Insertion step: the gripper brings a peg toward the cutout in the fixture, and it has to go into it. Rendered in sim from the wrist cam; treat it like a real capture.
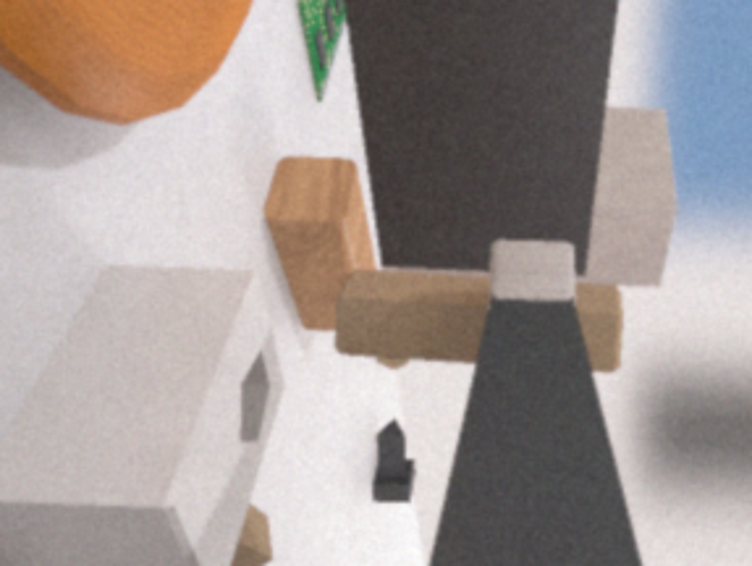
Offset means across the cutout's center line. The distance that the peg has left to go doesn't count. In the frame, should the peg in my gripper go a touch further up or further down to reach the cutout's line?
down

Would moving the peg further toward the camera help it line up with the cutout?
Yes
